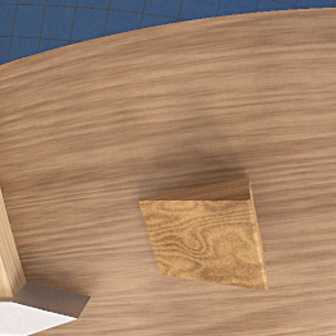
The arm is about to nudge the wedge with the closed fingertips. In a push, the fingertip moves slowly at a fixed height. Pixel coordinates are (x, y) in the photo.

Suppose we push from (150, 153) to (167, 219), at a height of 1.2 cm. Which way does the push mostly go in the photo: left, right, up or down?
down

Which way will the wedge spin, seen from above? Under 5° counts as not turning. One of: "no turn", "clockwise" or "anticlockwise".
anticlockwise
